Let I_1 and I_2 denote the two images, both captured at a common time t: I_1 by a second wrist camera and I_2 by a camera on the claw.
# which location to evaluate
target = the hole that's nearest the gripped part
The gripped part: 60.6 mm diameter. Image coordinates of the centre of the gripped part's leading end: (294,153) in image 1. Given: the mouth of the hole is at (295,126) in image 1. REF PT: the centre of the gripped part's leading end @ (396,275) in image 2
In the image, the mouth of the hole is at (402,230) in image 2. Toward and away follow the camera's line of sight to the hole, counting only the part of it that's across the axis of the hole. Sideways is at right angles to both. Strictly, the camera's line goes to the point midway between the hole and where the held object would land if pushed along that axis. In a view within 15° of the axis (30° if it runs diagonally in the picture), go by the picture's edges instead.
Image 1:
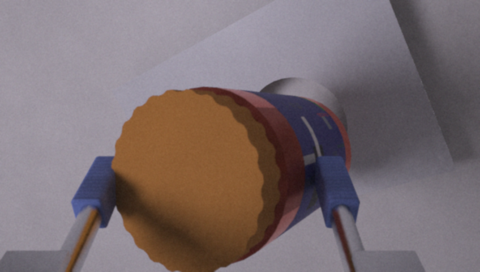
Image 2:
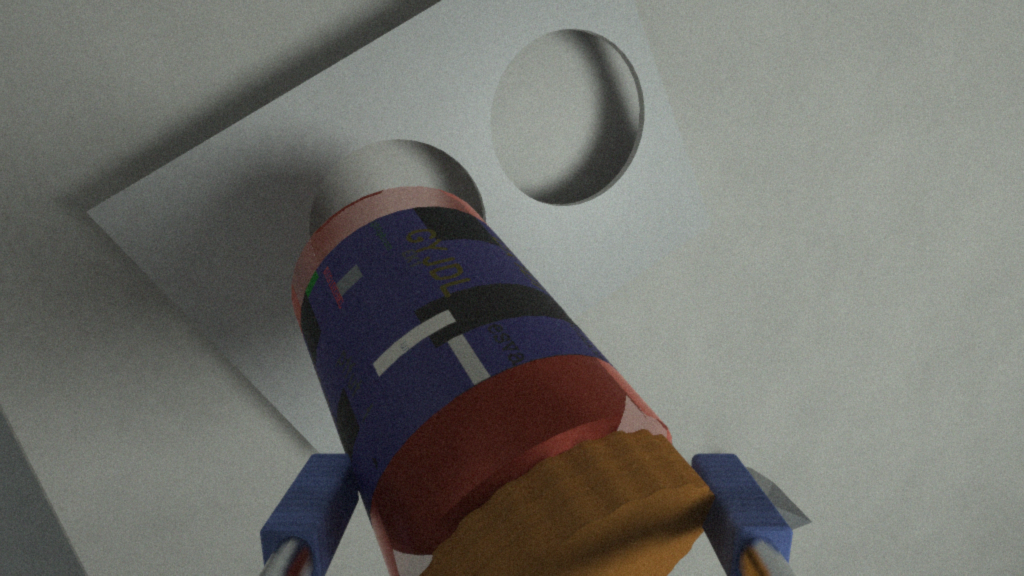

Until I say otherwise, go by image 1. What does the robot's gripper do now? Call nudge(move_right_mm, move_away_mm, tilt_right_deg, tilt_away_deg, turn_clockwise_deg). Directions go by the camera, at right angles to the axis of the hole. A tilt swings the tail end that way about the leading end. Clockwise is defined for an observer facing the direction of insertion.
nudge(-7.2, 6.3, 16, 13, 0)
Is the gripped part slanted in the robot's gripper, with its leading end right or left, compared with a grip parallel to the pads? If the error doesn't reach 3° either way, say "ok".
right
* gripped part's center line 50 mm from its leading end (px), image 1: (253,163)
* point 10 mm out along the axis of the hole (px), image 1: (292,132)
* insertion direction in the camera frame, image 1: [0.34, -0.38, 0.86]
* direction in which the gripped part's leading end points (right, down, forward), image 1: [0.47, -0.05, 0.88]
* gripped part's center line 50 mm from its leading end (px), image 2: (467,392)
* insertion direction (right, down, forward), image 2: [-0.34, -0.34, 0.88]
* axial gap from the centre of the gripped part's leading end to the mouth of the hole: 43.5 mm
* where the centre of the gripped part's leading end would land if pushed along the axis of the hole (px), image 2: (378,239)
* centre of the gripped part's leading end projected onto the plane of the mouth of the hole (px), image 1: (309,124)
